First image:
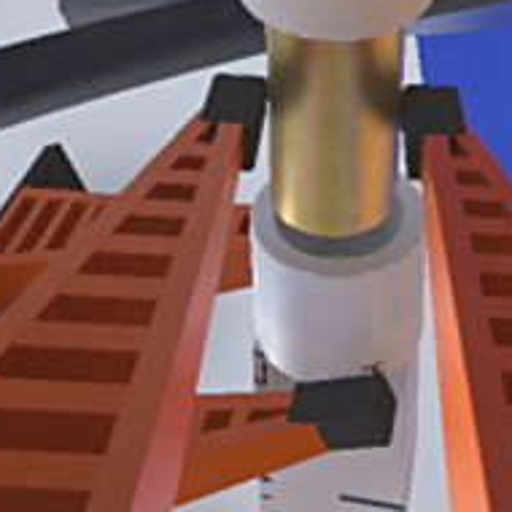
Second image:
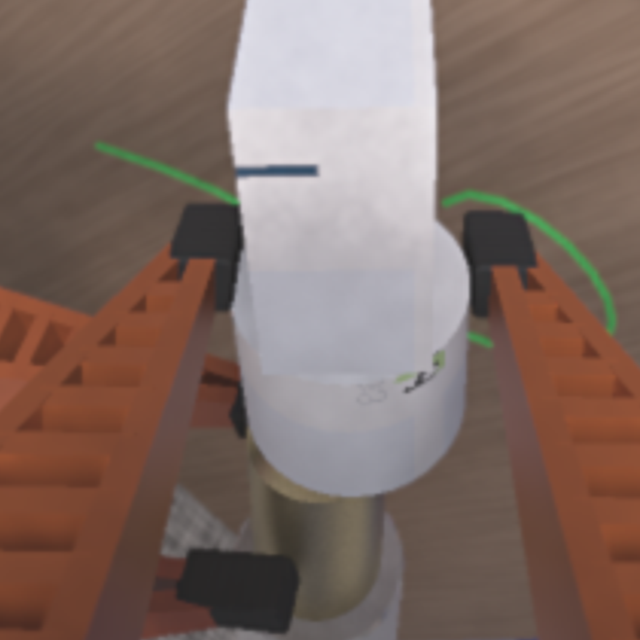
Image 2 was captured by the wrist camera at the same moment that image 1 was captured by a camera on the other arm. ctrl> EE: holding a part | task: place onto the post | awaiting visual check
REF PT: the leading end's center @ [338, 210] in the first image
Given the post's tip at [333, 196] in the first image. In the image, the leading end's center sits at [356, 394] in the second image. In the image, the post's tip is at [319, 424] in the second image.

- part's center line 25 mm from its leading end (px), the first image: [339, 318]
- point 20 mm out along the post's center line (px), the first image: [332, 282]
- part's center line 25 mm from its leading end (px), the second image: [350, 279]
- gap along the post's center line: 8 mm
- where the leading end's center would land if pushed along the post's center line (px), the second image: [354, 425]
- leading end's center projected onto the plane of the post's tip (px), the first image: [339, 175]
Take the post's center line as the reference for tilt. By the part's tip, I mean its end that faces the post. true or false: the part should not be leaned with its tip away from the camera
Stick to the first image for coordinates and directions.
true
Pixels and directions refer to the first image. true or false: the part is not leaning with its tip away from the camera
false
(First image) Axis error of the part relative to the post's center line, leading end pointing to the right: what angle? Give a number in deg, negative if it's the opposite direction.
-1
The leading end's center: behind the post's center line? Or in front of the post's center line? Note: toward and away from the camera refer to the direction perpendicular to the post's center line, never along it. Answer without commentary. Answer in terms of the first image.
behind
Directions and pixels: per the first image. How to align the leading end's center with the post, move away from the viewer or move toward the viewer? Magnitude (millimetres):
5 mm toward
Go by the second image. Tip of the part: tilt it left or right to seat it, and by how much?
Left by 3°
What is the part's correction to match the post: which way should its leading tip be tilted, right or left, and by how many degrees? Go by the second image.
Left, 3 degrees
